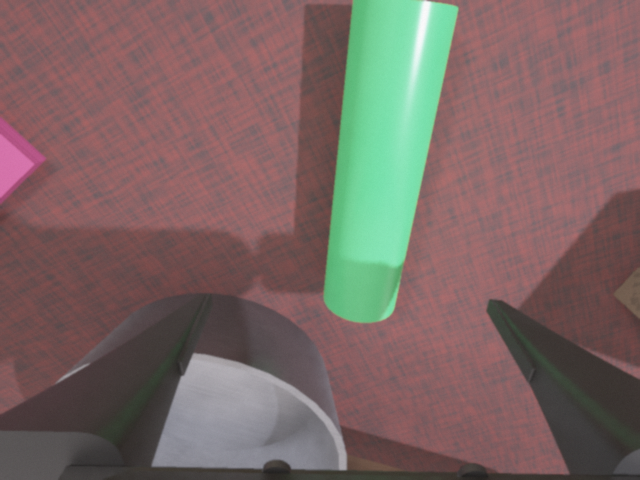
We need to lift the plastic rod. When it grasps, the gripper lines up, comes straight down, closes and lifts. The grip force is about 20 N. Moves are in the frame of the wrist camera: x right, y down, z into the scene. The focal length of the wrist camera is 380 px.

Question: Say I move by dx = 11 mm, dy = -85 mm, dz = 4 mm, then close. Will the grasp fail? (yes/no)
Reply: no
